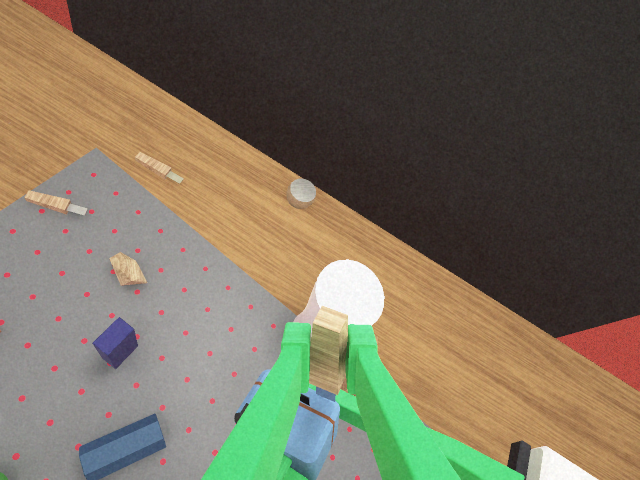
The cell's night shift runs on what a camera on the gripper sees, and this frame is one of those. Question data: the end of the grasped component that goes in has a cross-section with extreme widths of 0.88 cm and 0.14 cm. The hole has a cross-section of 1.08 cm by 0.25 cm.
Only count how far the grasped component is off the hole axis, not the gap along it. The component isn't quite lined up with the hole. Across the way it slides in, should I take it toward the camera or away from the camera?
away
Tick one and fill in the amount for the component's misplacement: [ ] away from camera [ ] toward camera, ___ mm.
Toward camera, 1.2 mm
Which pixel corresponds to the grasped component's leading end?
(326, 396)
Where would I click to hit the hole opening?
(299, 396)
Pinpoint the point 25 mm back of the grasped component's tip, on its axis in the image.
(327, 368)
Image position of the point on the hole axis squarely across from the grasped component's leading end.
(299, 393)
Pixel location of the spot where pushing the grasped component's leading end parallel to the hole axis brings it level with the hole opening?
(325, 399)
